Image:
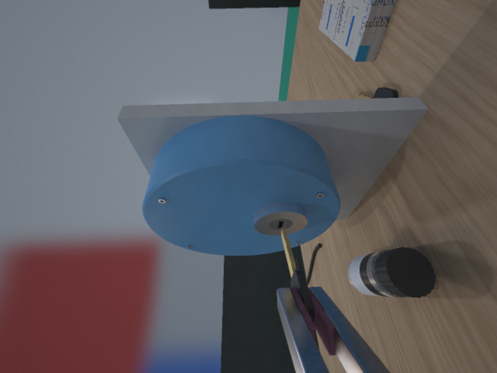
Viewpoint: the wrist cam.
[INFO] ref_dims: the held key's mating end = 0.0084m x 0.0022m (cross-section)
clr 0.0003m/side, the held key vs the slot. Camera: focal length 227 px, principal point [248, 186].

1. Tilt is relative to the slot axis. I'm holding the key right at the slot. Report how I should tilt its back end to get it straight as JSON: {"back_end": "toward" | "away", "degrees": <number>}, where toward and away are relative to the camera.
{"back_end": "away", "degrees": 8}

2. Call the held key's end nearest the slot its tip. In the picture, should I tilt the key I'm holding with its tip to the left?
No

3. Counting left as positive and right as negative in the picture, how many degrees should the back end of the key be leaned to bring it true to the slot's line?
6°

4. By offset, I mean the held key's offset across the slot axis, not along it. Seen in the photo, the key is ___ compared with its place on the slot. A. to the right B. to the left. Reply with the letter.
A

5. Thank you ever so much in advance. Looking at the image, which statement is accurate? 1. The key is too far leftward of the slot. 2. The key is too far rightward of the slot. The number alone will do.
2
